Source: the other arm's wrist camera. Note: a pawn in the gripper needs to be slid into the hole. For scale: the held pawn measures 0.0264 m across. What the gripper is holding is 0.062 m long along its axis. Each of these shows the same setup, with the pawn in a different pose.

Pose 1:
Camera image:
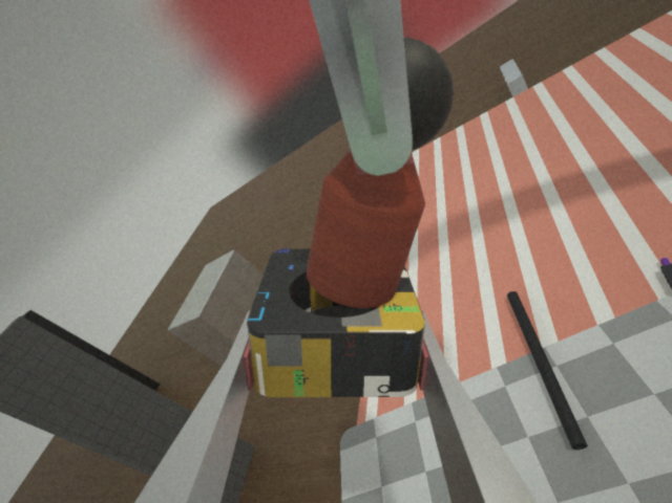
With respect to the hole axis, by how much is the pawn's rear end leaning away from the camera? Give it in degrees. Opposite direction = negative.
-4.4
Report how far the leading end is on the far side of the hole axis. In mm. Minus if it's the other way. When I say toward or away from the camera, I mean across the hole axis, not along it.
0
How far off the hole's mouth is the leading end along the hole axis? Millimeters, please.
3 mm

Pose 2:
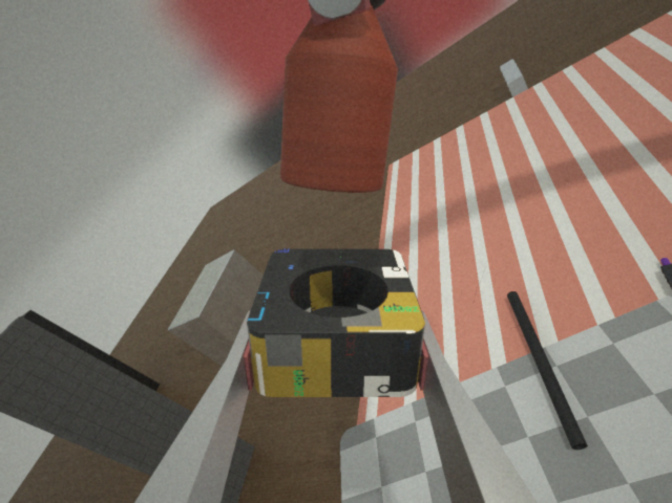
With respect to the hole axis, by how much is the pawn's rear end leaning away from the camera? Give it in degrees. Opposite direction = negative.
7.3
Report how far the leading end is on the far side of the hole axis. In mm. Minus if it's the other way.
1
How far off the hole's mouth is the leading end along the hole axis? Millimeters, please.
31 mm

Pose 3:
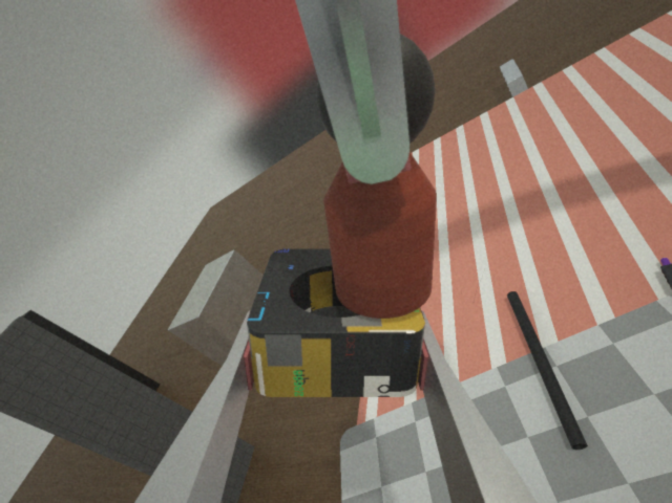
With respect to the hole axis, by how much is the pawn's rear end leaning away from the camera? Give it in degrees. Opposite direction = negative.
-9.2
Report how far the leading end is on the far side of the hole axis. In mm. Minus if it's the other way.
-4
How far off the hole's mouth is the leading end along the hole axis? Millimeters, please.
4 mm

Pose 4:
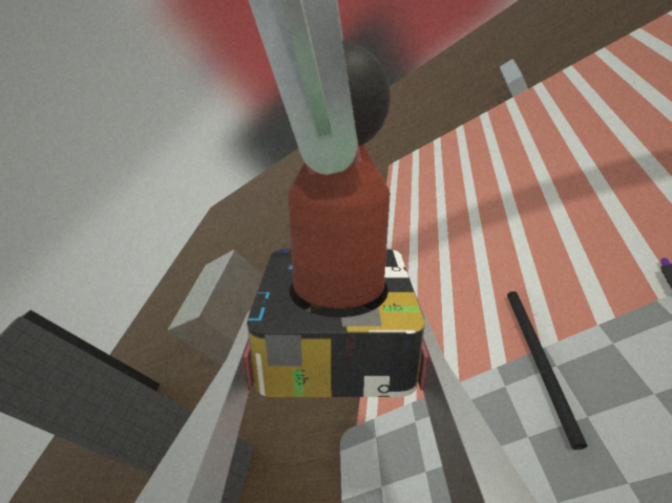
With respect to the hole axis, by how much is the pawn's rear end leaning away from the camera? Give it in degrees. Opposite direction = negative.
0.0
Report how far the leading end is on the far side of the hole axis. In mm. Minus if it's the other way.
0
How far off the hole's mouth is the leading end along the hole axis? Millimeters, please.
2 mm

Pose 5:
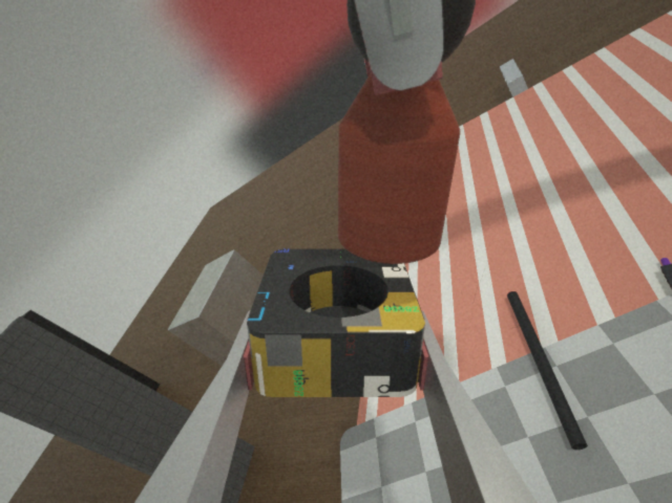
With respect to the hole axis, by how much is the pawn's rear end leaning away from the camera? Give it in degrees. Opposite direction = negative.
-6.0
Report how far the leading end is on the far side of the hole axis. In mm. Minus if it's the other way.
-4
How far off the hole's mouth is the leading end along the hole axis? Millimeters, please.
19 mm

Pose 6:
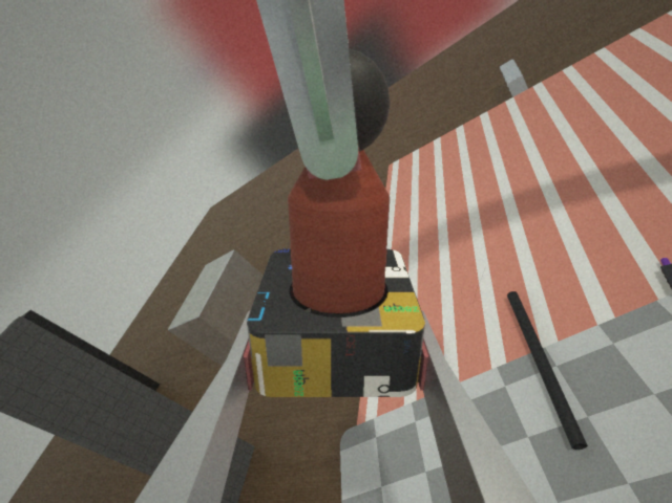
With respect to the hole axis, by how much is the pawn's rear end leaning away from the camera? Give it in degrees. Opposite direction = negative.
1.1
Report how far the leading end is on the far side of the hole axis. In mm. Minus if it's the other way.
-1
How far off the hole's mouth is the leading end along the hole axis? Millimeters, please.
0 mm
